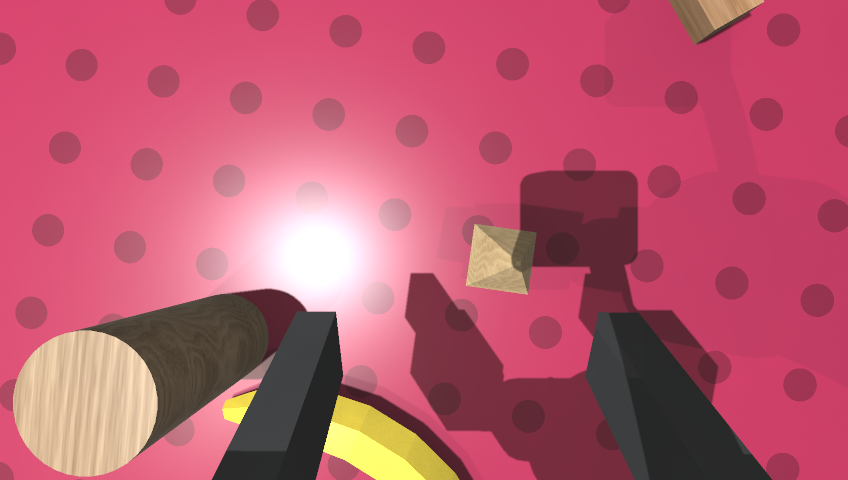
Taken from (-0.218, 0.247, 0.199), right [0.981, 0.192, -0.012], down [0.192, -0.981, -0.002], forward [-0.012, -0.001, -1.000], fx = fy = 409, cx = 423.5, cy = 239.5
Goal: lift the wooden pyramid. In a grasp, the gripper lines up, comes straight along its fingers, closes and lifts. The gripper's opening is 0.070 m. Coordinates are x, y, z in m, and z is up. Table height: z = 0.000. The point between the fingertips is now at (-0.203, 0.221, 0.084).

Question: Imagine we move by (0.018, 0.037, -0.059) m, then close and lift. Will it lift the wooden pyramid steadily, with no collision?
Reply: Yes
